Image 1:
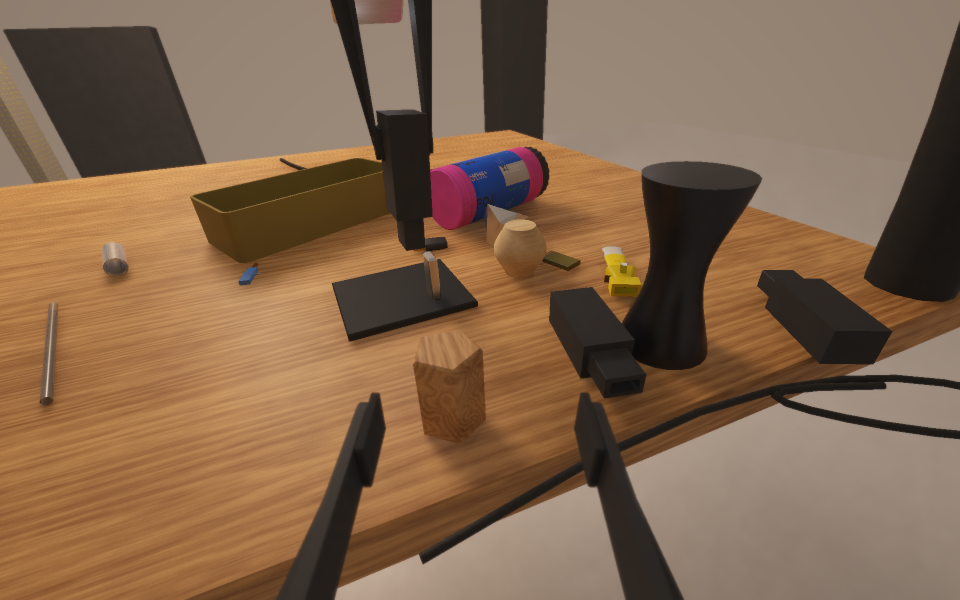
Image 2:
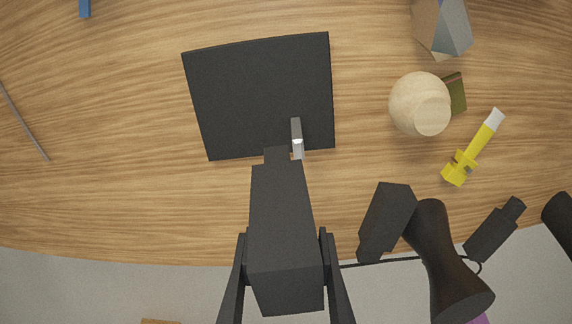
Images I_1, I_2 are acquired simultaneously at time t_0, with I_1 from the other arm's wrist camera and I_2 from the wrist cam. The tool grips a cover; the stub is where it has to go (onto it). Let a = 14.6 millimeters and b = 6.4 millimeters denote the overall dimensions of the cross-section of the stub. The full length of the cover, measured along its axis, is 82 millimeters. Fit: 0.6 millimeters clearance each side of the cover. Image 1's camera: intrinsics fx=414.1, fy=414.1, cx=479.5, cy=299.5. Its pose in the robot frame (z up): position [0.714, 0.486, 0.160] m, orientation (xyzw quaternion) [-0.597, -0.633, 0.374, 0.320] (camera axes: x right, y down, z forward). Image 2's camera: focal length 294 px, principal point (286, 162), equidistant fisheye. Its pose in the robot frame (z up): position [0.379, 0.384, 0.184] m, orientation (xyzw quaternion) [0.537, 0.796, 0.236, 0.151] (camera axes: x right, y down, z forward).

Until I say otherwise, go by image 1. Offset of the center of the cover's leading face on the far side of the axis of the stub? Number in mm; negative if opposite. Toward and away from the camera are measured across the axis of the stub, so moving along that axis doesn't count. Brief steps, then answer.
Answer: Image 1: leading end at (411, 244), stub at (429, 254)
Image 2: leading end at (278, 162), stub at (298, 151)
Let g be the gap along the axis, d the offset away from image 1's camera, and s the offset to the right in image 1
s ≈ -11.3 mm
In image 1 it looks 8.4 mm out along the axis: 0.91 g + 0.41 d + 0.01 s = 8.4
In image 2 it looks 4.9 mm out along the axis: 0.51 g - 0.83 d + 0.21 s = 4.9
Solving: g = 10.4 mm, d = -2.4 mm
So: -2.4
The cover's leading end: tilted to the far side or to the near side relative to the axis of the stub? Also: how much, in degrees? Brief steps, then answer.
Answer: If it were straight, the cover would be seen about 67° from end-on
It's seen about 68° from end-on
Its tail end leans 68 - 67 = 1° to the far side, so its leading end points to the near side
So: near side, 1°
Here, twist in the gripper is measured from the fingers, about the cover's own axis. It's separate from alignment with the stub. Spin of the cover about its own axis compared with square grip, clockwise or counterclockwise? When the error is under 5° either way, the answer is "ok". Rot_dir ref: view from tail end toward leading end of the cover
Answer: counterclockwise
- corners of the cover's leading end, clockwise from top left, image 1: (398, 240), (416, 237), (425, 248), (406, 251)
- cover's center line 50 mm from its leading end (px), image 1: (405, 168)
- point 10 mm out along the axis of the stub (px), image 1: (428, 241)
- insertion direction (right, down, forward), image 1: [0.04, 0.86, 0.52]
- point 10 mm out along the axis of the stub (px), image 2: (299, 161)
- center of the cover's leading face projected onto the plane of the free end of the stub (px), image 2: (278, 153)
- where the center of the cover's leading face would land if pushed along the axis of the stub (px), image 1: (413, 258)
